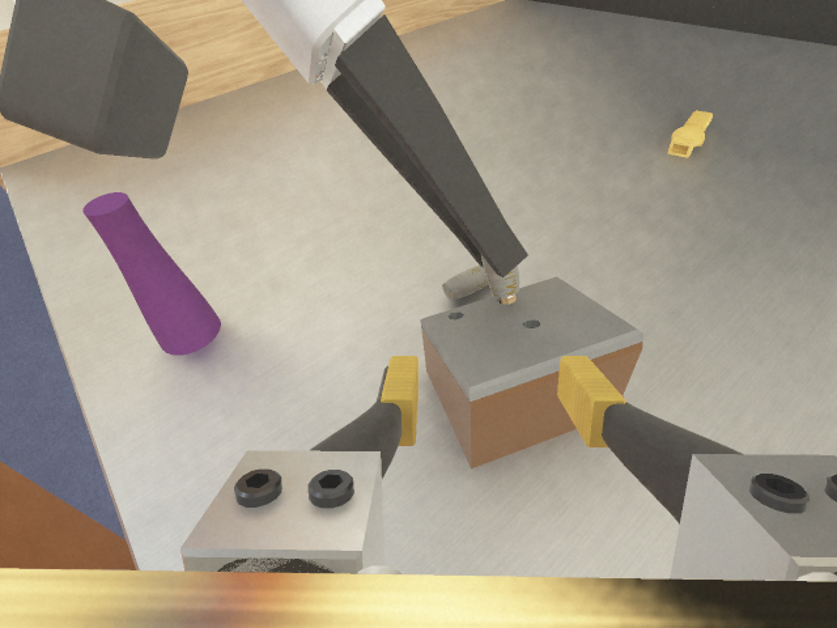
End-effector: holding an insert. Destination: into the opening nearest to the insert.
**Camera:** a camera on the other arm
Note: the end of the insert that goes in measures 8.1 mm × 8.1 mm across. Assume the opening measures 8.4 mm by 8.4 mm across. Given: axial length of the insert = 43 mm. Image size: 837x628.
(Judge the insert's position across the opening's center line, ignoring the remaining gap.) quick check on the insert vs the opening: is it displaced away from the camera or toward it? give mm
toward the camera, 3.7 mm
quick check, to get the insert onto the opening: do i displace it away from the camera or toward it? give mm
away from the camera, 3.7 mm
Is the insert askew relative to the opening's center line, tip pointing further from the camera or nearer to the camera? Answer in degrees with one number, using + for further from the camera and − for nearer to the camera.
-7
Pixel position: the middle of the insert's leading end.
(508, 301)
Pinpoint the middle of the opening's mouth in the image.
(505, 299)
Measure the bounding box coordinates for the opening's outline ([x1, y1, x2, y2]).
[497, 296, 512, 303]
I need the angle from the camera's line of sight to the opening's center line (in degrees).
61
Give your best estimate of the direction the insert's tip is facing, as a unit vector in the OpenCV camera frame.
[0.27, 0.90, 0.35]
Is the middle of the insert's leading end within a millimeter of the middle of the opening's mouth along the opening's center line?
Yes
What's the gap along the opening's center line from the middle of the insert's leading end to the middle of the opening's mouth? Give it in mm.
0.9 mm
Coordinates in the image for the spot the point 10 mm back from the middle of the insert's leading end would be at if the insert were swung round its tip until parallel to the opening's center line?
(507, 285)
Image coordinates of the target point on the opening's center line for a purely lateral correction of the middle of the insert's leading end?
(504, 298)
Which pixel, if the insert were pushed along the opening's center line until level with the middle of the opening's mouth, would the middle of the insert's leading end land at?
(508, 302)
